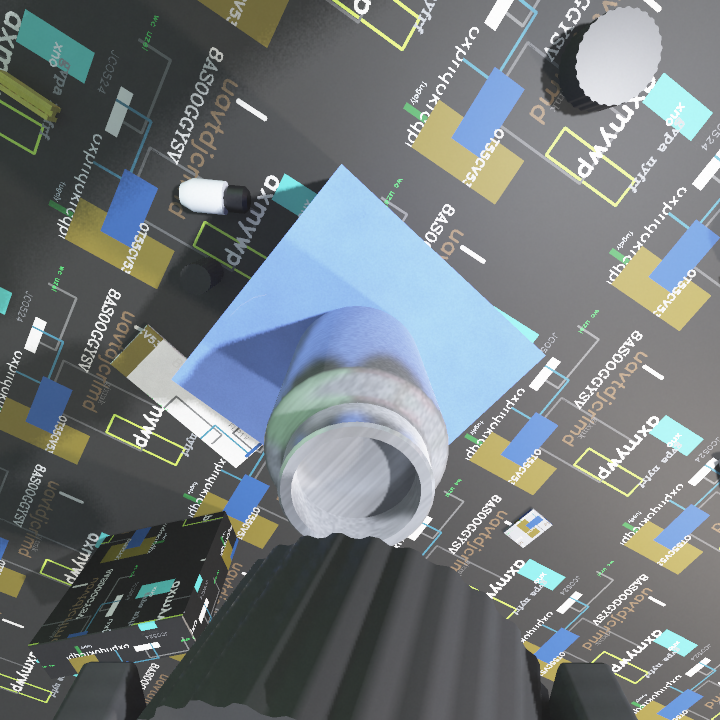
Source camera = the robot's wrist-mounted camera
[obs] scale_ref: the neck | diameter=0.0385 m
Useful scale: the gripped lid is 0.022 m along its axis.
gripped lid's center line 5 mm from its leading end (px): (364, 706)

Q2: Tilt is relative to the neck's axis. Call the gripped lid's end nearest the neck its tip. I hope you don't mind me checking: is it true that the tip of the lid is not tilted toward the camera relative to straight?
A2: Yes

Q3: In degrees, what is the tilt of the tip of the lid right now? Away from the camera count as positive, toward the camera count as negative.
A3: +3°
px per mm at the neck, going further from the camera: 3.4

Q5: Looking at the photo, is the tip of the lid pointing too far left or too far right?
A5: It's pointing too far right.

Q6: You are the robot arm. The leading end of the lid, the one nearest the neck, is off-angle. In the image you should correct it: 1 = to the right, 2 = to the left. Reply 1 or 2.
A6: 2
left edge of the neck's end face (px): (280, 494)
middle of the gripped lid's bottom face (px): (375, 671)
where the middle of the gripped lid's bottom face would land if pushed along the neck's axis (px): (368, 470)

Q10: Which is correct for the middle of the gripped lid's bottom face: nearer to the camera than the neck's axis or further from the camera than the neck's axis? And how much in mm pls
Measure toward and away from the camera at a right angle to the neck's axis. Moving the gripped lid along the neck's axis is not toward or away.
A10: 6.6 mm nearer
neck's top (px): (356, 493)
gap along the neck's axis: 48.1 mm
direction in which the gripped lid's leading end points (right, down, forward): [0.32, -0.30, 0.90]
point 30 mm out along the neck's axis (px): (355, 597)
